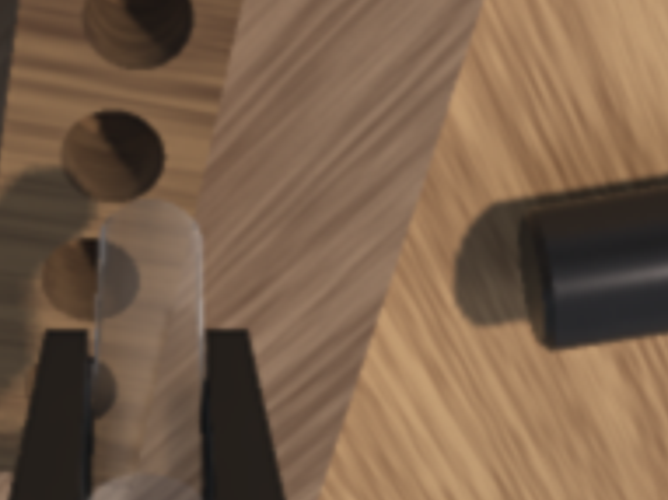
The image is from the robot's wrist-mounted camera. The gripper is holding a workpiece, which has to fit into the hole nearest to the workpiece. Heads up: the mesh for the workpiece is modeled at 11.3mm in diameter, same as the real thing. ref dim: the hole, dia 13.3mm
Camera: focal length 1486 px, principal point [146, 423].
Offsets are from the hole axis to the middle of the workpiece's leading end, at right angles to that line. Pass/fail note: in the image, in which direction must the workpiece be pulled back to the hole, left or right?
Left
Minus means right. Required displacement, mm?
4.6 mm
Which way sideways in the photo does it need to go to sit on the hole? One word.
left
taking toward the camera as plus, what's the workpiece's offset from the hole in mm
+3.6 mm
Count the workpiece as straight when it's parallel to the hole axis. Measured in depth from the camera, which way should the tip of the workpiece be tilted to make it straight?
Away from the camera
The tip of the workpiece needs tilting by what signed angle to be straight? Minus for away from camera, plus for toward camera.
-9.1°
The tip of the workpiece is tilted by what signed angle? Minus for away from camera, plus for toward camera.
+9.1°
